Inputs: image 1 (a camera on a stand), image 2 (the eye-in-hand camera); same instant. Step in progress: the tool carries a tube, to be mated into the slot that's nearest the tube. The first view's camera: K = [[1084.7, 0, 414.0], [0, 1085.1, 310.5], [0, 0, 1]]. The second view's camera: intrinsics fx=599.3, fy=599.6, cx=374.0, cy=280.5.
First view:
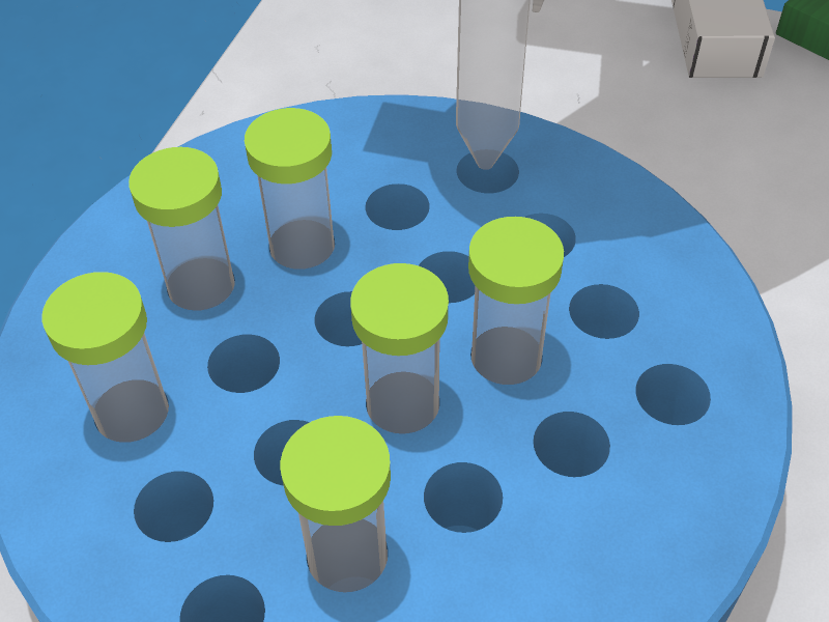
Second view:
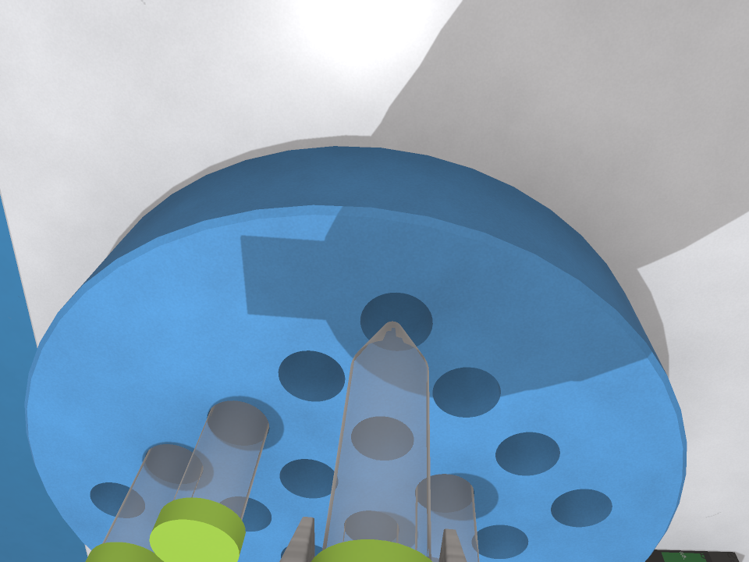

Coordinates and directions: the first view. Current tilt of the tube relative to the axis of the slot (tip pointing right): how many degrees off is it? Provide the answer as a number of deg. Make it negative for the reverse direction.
0.0
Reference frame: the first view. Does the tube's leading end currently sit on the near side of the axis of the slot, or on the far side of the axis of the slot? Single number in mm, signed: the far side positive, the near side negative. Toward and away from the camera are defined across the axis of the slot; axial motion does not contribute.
0.1
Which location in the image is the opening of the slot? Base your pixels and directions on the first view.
(487, 171)
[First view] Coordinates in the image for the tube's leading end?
(485, 164)
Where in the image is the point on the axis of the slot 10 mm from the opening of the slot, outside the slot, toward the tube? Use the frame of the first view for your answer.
(488, 149)
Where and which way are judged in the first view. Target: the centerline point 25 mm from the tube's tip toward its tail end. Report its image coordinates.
(488, 109)
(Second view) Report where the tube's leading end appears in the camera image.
(392, 328)
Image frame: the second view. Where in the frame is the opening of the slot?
(396, 322)
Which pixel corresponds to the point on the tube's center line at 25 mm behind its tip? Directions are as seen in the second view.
(388, 385)
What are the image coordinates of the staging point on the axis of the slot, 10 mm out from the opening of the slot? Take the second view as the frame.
(395, 343)
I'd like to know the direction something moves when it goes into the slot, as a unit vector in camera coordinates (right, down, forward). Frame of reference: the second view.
[0.07, -0.54, 0.84]
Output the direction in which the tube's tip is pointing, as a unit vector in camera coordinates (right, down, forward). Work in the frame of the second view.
[0.07, -0.54, 0.84]
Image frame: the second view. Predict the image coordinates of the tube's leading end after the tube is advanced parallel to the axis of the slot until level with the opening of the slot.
(393, 322)
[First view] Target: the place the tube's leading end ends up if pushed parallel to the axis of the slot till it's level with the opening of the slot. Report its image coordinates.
(484, 170)
